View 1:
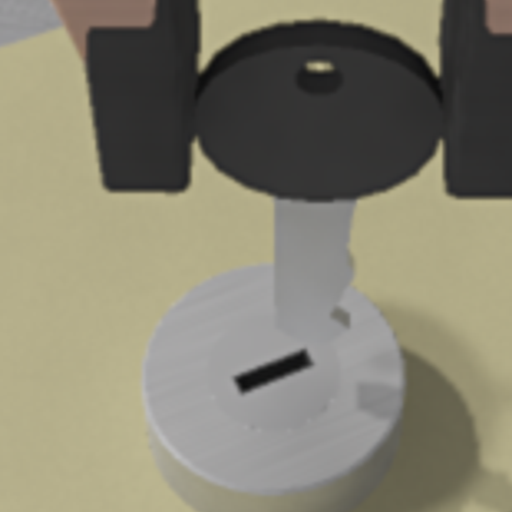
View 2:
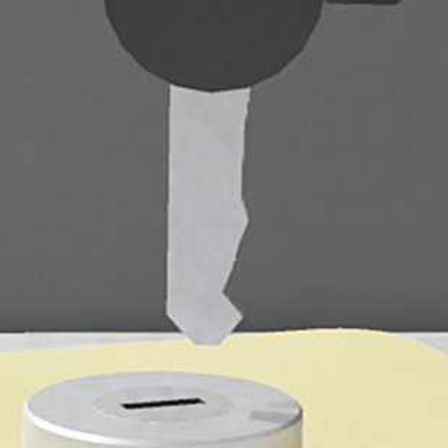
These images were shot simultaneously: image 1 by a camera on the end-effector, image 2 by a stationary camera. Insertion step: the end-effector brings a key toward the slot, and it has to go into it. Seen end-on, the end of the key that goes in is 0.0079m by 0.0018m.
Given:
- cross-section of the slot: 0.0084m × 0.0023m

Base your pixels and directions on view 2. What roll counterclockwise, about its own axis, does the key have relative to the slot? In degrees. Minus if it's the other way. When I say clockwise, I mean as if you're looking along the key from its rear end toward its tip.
-26

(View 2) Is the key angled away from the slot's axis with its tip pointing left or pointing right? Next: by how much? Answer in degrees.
0°

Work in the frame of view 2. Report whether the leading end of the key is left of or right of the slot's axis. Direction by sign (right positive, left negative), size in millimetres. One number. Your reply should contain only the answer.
4
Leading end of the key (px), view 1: [314, 336]
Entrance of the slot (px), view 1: [273, 371]
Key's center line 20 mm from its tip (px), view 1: [316, 221]
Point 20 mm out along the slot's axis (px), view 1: [271, 263]
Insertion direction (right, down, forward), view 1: [-0.01, 0.61, 0.79]
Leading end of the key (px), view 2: [207, 343]
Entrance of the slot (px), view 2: [163, 404]
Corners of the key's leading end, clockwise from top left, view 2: [196, 341], [220, 342], [218, 346], [194, 345]
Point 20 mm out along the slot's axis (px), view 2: [166, 203]
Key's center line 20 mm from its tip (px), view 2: [211, 141]
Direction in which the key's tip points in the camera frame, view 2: [-0.01, 0.99, 0.15]
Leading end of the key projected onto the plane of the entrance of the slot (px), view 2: [206, 404]
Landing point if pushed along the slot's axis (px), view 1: [314, 367]

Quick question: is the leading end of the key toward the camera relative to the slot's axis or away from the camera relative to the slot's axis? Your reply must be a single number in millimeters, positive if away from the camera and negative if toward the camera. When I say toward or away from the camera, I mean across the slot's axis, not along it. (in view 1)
0

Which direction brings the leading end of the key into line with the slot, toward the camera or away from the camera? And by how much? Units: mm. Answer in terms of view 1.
0 mm
